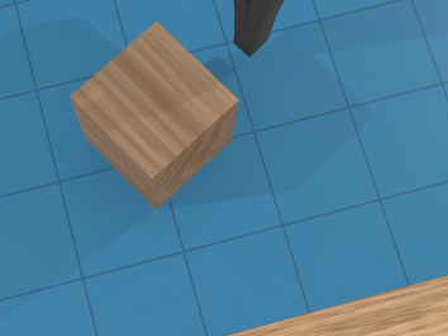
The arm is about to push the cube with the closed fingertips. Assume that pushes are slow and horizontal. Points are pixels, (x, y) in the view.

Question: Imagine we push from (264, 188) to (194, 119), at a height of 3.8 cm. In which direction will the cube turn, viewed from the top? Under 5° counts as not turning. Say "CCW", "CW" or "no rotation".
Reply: CCW
